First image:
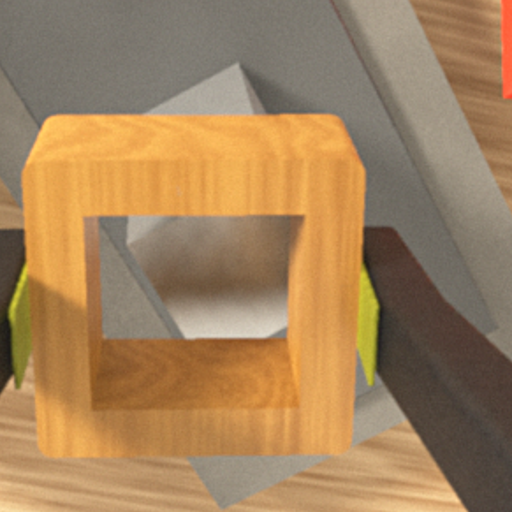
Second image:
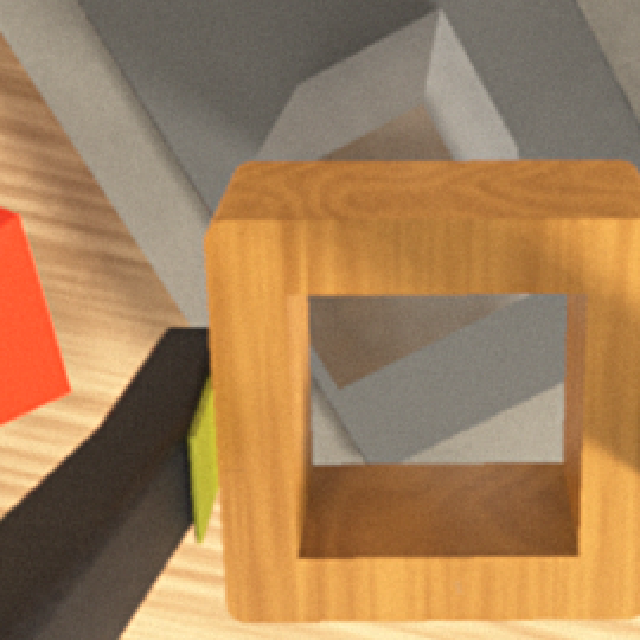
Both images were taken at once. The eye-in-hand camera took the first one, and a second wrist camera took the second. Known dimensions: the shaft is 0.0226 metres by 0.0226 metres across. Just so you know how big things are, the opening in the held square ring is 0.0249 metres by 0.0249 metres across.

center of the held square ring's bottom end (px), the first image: (194, 253)
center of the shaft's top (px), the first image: (236, 272)
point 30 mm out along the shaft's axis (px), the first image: (254, 382)
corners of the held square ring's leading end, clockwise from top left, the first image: (42, 114), (344, 113), (333, 379), (56, 382)
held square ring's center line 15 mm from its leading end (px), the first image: (194, 303)
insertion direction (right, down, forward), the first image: [-0.06, -0.35, 0.94]
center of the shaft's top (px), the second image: (379, 251)
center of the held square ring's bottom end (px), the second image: (437, 348)
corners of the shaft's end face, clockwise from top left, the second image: (226, 208), (422, 103), (529, 294), (339, 390)
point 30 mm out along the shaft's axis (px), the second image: (354, 366)
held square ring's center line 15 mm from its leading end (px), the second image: (438, 415)
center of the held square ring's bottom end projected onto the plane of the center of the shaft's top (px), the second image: (440, 316)
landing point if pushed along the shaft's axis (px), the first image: (192, 227)
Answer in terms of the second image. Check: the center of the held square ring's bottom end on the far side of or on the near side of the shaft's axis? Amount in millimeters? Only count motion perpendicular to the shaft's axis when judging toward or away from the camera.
far side, 6.0 mm
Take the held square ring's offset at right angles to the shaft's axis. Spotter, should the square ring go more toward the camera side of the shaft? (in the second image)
Yes
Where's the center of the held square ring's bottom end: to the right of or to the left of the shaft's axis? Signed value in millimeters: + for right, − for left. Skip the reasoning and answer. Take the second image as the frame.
+7.1
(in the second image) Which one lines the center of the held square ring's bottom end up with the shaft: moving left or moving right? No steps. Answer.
left
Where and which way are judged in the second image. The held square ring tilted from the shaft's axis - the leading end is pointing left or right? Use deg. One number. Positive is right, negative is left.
-2.0
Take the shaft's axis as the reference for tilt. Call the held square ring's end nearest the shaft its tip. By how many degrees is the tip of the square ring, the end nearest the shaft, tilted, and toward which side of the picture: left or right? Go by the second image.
2.0° to the left
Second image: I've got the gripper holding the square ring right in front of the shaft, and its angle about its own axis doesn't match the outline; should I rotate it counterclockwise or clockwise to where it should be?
Rotate it 28.7° counterclockwise.
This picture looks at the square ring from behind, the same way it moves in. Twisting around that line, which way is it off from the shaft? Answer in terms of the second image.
Clockwise.
